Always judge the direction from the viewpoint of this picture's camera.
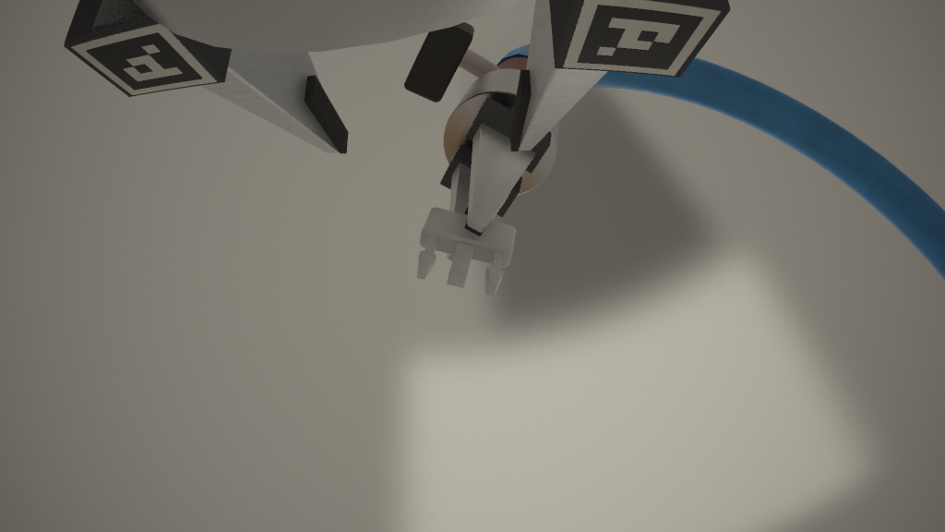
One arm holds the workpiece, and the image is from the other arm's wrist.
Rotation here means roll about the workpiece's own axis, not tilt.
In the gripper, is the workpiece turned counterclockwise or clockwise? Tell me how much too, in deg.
Counterclockwise, 16 deg
